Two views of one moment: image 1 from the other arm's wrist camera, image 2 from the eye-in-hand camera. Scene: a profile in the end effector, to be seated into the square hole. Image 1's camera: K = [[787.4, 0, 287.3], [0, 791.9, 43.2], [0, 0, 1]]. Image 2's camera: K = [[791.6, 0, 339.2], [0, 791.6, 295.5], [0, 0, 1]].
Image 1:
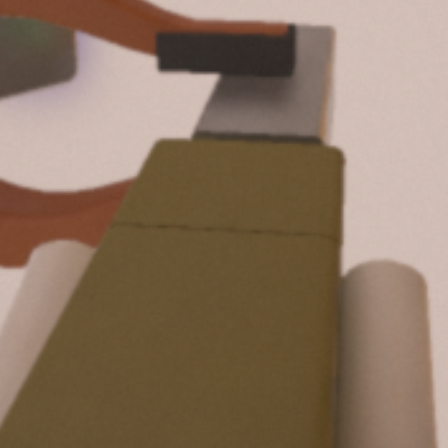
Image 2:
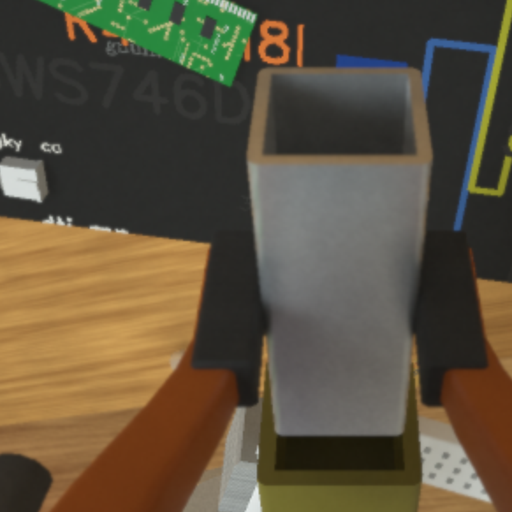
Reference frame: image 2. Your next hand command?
It's lined up and straight, so guide it straight in.
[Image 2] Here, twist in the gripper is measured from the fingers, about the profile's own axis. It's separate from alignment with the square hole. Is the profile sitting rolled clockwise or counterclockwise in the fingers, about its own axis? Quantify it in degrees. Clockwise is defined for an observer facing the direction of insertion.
0 degrees
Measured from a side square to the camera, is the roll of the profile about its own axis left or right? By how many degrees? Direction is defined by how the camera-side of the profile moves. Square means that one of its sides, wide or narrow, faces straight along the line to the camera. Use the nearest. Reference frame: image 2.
0 degrees
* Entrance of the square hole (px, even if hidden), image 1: [248, 226]
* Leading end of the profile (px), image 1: [257, 193]
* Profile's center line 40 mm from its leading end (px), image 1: [283, 88]
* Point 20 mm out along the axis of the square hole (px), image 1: [265, 158]
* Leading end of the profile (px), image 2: [339, 383]
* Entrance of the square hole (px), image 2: [339, 416]
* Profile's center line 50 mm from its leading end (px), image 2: [339, 116]
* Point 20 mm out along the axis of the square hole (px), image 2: [339, 338]
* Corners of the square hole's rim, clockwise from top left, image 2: [281, 368], [398, 368], [404, 470], [274, 470]
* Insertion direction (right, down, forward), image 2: [0.00, 0.70, 0.72]
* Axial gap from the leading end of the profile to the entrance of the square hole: 9 mm
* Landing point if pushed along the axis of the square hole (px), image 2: [339, 416]
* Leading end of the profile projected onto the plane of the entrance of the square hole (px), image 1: [248, 226]
